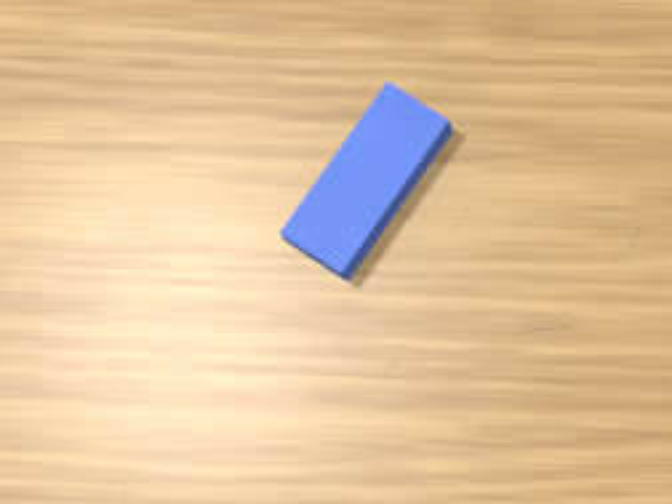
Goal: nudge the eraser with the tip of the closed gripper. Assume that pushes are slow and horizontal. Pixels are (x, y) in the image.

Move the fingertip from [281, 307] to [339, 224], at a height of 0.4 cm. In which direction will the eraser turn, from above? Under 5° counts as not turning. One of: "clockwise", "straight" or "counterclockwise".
straight

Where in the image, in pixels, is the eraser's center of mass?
[367, 181]
